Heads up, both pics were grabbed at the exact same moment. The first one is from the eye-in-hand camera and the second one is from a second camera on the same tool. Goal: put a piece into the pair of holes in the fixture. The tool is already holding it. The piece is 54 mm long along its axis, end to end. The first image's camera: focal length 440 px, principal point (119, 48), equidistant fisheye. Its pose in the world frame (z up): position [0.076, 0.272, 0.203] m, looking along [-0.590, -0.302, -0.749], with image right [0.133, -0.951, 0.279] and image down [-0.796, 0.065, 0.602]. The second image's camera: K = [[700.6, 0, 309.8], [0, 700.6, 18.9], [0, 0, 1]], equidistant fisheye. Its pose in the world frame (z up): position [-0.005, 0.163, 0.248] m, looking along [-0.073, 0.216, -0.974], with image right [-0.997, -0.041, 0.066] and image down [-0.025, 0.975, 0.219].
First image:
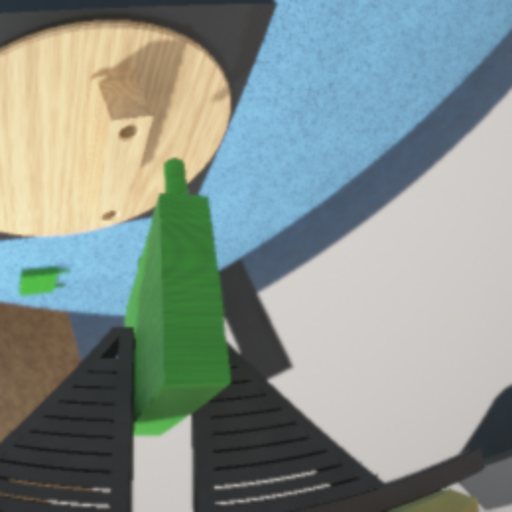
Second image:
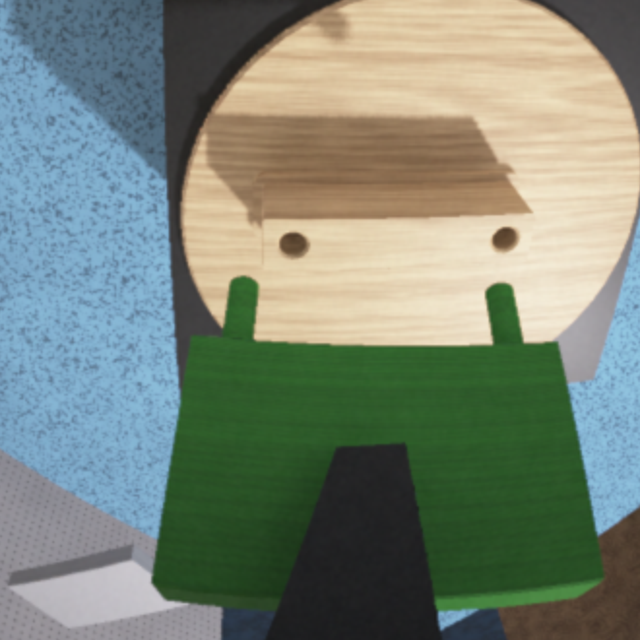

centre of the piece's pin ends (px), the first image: (158, 217)
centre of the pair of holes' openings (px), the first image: (119, 179)
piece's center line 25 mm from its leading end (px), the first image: (160, 299)
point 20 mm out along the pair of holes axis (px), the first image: (138, 234)
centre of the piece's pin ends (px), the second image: (373, 288)
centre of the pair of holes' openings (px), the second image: (402, 244)
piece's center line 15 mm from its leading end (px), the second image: (375, 363)
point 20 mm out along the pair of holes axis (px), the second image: (422, 300)
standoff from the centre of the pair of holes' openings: 21 mm
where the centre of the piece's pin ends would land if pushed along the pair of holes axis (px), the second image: (358, 228)
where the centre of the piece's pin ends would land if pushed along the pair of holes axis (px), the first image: (135, 159)

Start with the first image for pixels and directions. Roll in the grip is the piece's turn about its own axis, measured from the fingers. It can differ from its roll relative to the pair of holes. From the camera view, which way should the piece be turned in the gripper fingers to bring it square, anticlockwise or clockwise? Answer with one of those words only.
anticlockwise

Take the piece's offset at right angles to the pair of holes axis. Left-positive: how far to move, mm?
7 mm

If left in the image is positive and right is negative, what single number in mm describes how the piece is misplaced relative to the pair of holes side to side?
-7 mm

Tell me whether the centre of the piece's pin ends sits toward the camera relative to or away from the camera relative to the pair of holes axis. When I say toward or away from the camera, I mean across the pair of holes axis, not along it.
toward

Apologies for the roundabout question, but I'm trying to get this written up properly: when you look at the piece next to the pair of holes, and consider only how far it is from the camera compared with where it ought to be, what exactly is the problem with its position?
It's too close to the camera

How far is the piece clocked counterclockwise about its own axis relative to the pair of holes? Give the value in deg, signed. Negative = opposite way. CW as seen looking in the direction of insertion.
1

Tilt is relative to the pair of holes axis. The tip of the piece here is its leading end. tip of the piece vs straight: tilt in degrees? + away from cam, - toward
+11°

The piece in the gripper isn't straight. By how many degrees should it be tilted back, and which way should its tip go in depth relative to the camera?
11°, tip toward the camera

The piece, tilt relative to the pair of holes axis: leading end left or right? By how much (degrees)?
right, 16°

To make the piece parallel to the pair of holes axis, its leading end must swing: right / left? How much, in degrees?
left, 16°
